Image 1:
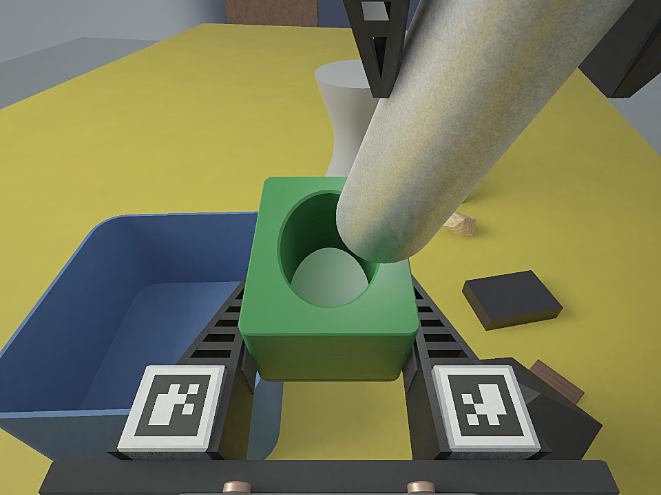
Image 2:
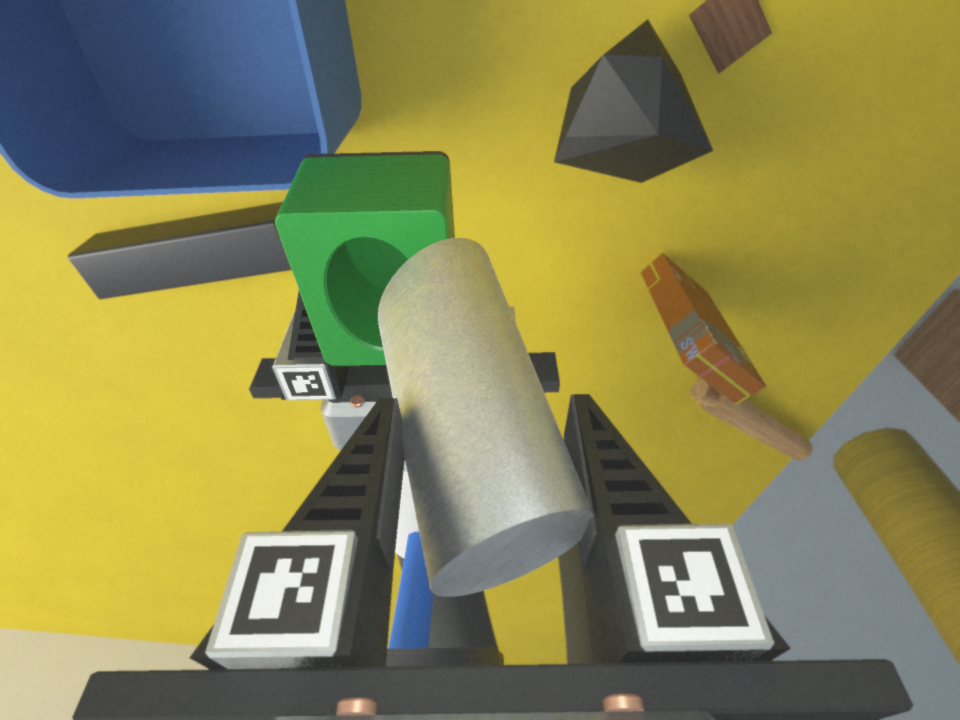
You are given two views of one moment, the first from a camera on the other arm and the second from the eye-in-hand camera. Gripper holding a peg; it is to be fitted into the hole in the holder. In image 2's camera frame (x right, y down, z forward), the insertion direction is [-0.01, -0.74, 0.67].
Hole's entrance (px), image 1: [329, 241]
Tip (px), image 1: [391, 207]
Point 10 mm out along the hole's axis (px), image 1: [329, 214]
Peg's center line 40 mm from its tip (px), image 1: [481, 59]
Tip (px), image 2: [433, 297]
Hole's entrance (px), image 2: [377, 299]
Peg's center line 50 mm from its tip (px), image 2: [485, 475]
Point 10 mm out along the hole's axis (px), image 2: [372, 325]
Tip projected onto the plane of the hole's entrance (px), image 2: [434, 281]
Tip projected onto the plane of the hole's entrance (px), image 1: [388, 224]

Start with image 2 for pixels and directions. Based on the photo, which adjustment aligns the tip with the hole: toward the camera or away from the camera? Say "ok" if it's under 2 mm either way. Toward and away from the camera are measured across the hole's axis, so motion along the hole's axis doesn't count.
Away

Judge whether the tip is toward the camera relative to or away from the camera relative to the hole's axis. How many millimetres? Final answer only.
Toward, 9.4 mm

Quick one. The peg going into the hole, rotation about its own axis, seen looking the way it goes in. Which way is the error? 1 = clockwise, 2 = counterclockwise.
1

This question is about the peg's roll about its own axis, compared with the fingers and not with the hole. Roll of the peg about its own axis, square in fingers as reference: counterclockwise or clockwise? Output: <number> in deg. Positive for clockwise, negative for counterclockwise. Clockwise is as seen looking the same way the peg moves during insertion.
+32

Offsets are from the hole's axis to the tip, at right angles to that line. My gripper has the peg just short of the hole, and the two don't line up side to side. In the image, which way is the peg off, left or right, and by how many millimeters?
Right, 14.3 mm

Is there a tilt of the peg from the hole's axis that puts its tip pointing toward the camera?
Yes

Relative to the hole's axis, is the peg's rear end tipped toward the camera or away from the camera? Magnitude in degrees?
Away, 2°

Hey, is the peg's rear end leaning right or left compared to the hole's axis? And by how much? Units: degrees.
Right, 15°

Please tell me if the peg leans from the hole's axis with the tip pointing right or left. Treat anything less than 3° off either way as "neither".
Left
